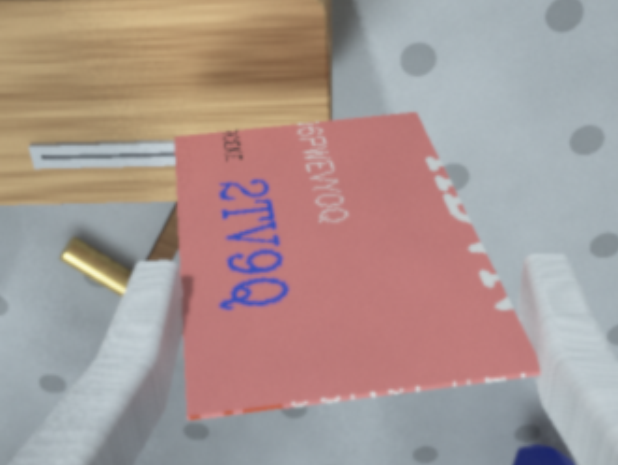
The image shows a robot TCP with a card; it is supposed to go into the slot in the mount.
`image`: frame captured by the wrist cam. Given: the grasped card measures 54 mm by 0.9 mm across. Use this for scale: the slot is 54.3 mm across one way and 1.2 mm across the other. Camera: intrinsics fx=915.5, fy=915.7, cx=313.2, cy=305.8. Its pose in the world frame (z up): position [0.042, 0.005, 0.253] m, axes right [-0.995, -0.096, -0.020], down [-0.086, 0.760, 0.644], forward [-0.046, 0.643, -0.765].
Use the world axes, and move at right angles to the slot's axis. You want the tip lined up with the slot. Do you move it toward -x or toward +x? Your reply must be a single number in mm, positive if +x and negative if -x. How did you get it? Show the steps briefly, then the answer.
Move to the right ≈ -30.1 mm, along [-0.99, 0.13, 0.00]
Move further from the camera ≈ 18.8 mm, along [0.13, 0.99, 0.00]
x: -30.1 × -0.99 + 18.8 × 0.13 = 32.2 mm
So: 32.2

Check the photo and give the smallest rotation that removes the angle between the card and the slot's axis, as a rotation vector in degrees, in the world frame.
[-2, 9, 0]

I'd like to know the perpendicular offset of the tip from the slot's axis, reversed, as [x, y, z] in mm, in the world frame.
[32.3, 14.7, 0.0]

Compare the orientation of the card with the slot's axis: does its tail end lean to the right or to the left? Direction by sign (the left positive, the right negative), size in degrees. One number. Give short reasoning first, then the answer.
Tip at (296, 125)
50 mm back along its center line: (331, 256)
If it were straight, that would be at (287, 262)
The difference has a component of 41.8 px to the right
At about 5.54 px/mm, that's 41.8 / 5.54 = 7.5 mm
Its tail end leans asin(7.5 / 50) = 9° that way, so its tip points to the left
So: -9

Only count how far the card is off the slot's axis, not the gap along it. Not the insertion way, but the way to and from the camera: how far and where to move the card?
18.8 mm farther from the camera

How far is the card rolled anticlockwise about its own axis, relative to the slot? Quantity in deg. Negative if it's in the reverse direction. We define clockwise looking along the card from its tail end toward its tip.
0

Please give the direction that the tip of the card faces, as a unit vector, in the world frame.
[0.16, 0.04, -0.99]

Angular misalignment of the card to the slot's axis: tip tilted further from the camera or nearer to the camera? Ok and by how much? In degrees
Further, 3°

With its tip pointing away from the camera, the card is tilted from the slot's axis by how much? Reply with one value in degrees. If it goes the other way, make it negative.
3

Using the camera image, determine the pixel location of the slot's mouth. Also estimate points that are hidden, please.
(155, 155)

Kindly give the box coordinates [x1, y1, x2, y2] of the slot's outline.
[45, 150, 266, 159]

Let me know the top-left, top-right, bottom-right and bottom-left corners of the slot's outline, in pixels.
(45, 155), (265, 150), (266, 154), (46, 159)

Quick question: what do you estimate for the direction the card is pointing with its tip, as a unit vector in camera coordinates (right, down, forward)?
[-0.14, -0.62, 0.77]

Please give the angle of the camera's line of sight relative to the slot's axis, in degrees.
32°

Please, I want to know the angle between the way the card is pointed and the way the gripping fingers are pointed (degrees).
9°

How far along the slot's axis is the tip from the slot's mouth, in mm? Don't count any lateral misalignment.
6.1 mm

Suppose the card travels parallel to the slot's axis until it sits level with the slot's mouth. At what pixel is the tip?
(297, 112)
